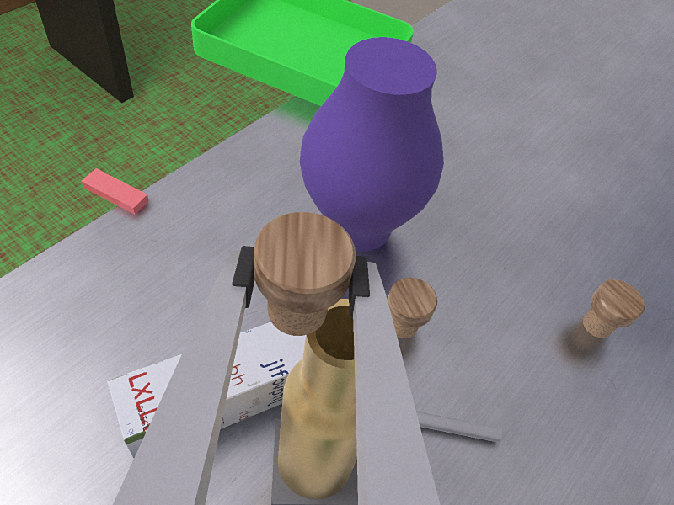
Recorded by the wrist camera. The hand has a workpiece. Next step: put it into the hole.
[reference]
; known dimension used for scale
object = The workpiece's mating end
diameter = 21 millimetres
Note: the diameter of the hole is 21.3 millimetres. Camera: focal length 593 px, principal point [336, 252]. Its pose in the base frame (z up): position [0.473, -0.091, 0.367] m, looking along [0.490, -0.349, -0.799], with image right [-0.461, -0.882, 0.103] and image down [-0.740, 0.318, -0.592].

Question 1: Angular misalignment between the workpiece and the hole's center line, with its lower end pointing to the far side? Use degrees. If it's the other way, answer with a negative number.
0
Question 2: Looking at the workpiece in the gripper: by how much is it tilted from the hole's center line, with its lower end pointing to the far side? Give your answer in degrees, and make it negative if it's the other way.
0
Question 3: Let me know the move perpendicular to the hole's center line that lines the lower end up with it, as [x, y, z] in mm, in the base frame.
[-10.5, -14.2, 0.0]
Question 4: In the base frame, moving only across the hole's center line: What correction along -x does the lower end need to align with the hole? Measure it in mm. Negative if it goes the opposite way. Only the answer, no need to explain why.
10.5
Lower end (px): [297, 309]
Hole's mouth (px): [345, 332]
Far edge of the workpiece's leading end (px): [301, 285]
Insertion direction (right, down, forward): [-0.10, 0.59, 0.80]
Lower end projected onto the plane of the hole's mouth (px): [295, 322]
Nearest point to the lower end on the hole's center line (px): [348, 319]
